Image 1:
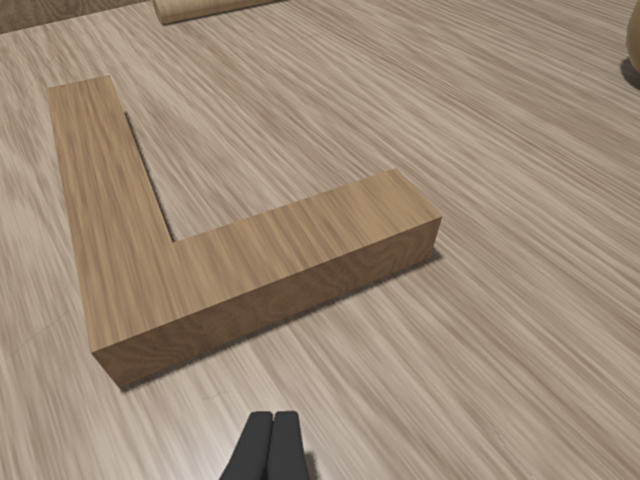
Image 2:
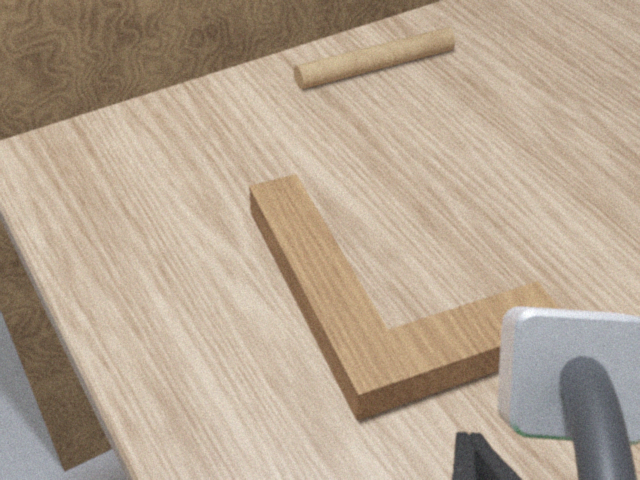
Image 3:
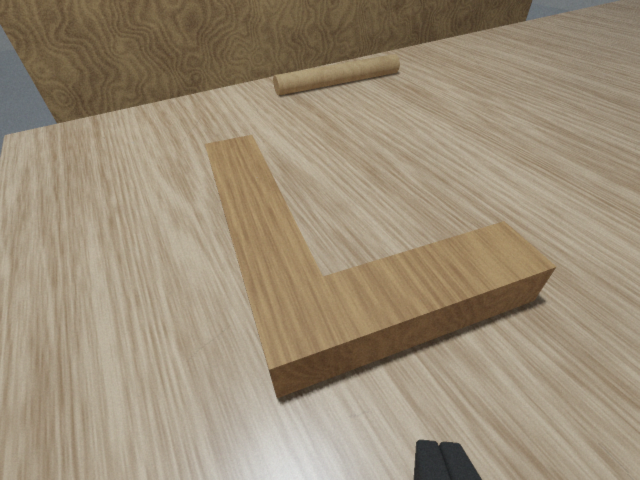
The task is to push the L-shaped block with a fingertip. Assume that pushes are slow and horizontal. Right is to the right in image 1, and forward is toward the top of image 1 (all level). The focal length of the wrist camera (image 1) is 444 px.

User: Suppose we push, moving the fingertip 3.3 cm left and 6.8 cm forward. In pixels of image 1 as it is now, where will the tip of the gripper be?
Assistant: [192, 241]

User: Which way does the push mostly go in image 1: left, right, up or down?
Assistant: up

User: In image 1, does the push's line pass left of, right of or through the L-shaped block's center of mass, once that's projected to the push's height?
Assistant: Through it

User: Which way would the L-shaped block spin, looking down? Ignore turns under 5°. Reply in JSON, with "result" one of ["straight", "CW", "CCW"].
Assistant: {"result": "straight"}
